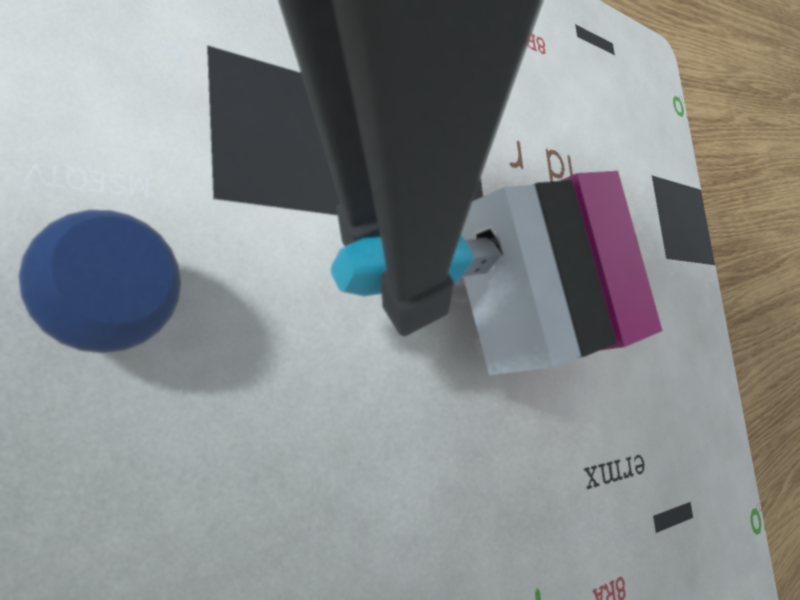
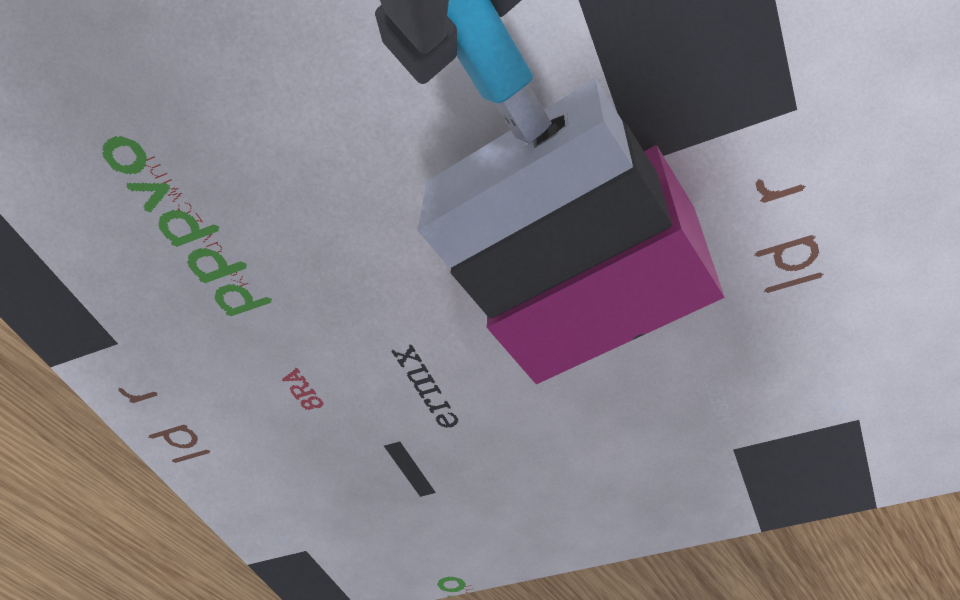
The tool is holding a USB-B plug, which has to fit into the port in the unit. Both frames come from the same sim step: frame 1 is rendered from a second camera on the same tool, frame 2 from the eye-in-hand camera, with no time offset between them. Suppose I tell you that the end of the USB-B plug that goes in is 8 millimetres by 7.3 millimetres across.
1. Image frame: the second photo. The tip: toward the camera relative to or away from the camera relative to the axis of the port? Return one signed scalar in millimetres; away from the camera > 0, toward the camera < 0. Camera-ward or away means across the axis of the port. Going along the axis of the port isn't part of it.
-0.4

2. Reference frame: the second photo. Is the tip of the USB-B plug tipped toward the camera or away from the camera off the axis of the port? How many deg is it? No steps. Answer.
toward, 1 degree

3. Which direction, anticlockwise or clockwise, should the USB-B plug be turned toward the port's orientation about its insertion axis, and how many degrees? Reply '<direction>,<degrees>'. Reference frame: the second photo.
clockwise,27

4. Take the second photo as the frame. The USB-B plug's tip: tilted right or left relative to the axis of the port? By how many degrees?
left, 3 degrees

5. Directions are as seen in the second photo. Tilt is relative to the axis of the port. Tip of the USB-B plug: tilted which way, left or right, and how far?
3° to the left
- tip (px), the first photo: [488, 254]
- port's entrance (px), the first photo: [486, 243]
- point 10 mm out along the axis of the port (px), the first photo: [462, 247]
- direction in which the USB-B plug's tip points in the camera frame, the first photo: [0.79, -0.12, 0.59]
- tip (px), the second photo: [534, 131]
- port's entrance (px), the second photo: [550, 128]
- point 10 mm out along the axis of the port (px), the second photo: [527, 94]
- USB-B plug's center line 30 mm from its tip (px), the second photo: [465, 17]
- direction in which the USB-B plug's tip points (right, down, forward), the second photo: [0.52, 0.71, 0.48]
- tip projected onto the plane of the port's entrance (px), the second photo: [539, 137]
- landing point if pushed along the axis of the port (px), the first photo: [492, 253]

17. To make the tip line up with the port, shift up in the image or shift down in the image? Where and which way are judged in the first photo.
up
